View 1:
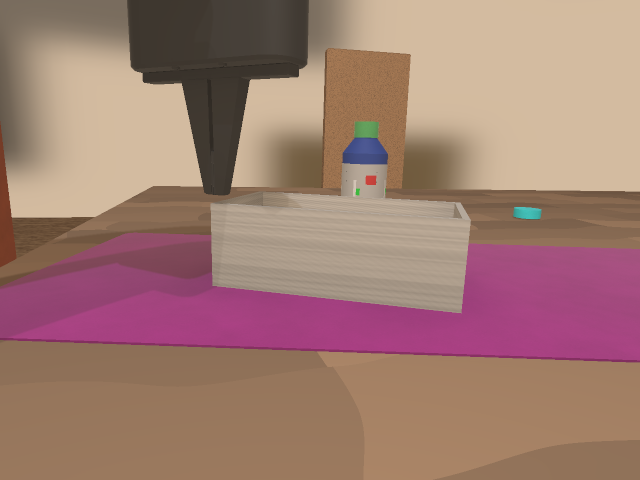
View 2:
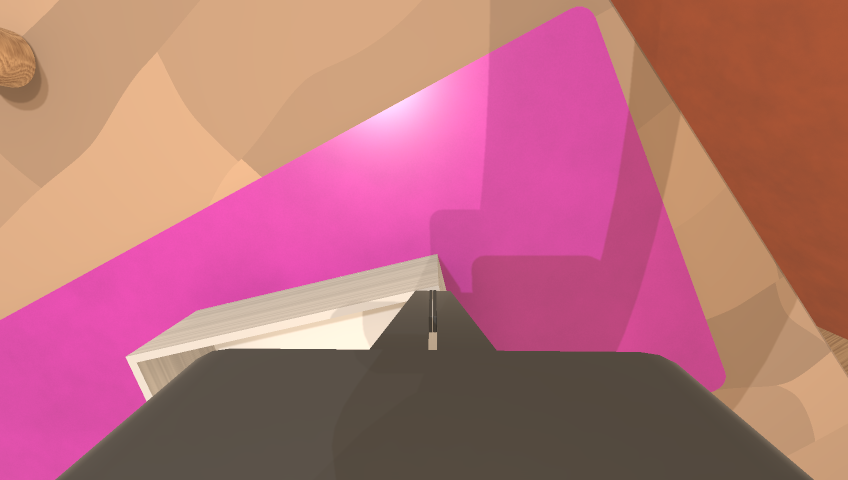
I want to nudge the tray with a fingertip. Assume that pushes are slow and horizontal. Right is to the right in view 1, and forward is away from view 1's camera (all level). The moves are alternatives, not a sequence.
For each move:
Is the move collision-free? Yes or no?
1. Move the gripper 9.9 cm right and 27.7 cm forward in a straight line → No
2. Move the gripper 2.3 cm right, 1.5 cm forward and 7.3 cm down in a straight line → No
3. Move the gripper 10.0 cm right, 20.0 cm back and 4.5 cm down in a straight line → Yes
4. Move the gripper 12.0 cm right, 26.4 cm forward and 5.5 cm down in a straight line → No
